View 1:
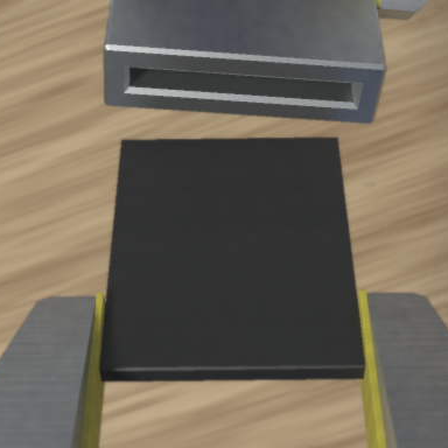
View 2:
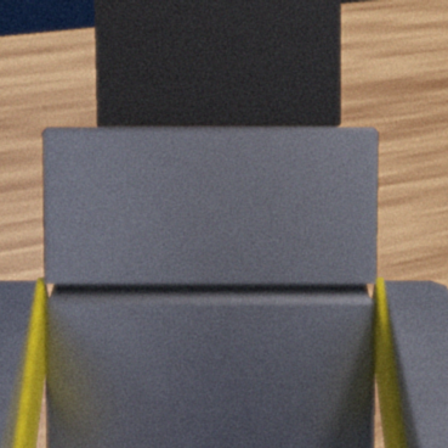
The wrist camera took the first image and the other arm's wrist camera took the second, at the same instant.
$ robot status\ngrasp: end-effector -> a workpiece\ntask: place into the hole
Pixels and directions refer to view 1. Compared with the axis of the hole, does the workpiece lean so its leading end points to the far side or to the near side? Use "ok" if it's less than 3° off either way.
ok

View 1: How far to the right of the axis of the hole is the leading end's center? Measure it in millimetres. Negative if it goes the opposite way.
-1.5

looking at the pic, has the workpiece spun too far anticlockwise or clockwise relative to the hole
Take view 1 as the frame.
anticlockwise

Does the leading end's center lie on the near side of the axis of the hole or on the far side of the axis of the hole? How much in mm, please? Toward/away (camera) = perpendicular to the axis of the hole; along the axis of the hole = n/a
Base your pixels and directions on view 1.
Far side, 6.8 mm

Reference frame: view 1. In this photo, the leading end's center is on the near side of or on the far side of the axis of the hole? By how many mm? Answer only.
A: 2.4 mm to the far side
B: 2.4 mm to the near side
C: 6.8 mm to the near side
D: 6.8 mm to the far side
D

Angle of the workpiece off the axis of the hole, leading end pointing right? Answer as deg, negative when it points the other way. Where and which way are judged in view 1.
-0.6

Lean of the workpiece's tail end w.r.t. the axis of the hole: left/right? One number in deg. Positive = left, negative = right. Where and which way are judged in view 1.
-0.6
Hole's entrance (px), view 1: [243, 88]
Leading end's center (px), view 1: [229, 144]
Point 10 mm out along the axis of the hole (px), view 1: [243, 149]
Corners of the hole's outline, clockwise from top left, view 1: [129, 70], [358, 86], [353, 105], [128, 89]
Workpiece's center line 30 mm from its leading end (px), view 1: [232, 357]
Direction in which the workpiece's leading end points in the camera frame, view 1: [-0.01, -0.76, 0.65]
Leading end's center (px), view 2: [219, 126]
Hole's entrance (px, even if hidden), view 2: [210, 131]
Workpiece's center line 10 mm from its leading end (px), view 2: [218, 23]
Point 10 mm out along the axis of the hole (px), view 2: [210, 20]
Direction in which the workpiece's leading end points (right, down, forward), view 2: [0.01, 1.00, 0.08]
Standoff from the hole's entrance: 1.1 mm
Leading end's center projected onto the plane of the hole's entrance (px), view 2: [219, 138]
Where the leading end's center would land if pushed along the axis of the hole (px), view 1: [229, 137]

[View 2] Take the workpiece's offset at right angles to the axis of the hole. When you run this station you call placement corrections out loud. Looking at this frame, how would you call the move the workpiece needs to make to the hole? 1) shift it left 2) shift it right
1

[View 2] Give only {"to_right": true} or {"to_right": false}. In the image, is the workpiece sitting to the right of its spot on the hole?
{"to_right": true}
